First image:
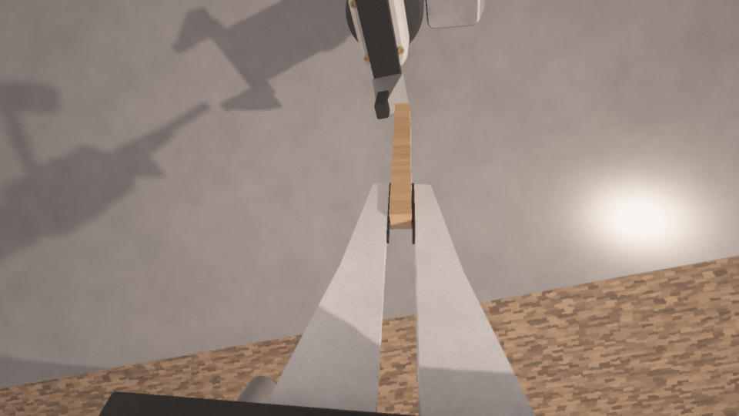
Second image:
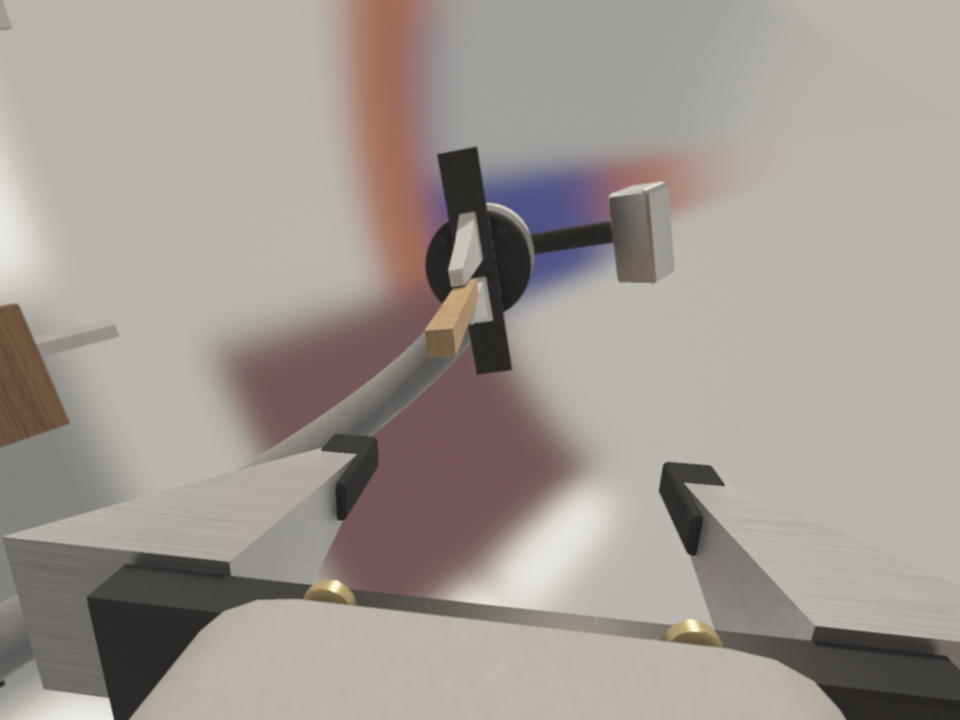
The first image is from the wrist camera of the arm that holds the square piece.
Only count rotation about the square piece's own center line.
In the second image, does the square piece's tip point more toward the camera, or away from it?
Toward
